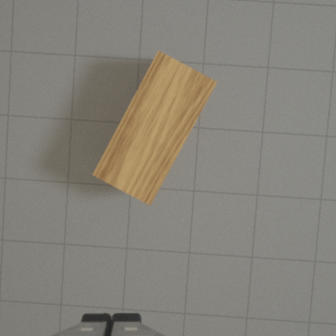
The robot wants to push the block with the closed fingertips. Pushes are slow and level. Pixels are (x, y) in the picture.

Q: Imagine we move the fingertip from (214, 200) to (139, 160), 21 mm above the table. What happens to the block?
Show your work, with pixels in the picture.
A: In the picture, it goes mostly left.
The center of mass is at (152, 127).
The push's line passes below the center of mass.
Pushing left, below the center of mass, turns it clockwise.
Answer: It slides, and turns clockwise by about 40° (seen from above).
